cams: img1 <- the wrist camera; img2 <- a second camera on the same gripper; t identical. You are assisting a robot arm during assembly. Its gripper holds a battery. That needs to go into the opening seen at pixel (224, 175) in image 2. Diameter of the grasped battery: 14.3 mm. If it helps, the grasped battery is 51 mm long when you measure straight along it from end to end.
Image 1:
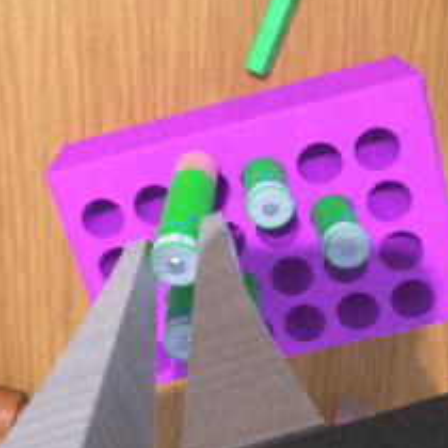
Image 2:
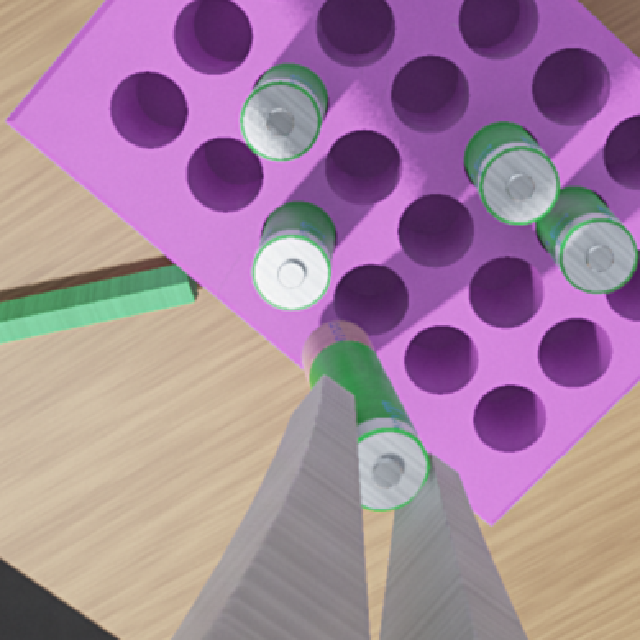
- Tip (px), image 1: (196, 169)
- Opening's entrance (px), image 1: (319, 163)
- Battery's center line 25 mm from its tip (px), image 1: (187, 211)
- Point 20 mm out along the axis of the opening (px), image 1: (330, 187)
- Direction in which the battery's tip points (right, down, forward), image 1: [0.14, -0.38, 0.91]
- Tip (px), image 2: (336, 353)
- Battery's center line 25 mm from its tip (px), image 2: (358, 405)
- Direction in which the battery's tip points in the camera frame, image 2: [-0.17, -0.21, 0.96]
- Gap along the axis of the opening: 6.1 mm
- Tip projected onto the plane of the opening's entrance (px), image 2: (337, 342)
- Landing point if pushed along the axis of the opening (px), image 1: (197, 162)

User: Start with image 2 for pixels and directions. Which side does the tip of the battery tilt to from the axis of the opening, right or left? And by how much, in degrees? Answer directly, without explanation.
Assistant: 10 degrees left

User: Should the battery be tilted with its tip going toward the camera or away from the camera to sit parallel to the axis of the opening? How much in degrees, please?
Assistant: 3 degrees toward

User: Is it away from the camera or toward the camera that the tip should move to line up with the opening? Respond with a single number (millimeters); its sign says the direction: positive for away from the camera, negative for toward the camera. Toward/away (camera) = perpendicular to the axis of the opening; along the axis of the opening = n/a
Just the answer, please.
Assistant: -28.7

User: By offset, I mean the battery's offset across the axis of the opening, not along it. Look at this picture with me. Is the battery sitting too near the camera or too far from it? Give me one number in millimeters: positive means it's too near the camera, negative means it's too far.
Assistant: -28.7 mm

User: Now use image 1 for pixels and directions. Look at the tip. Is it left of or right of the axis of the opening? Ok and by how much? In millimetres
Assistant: 40.6 mm left

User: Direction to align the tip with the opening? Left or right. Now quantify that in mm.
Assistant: 40.6 mm right
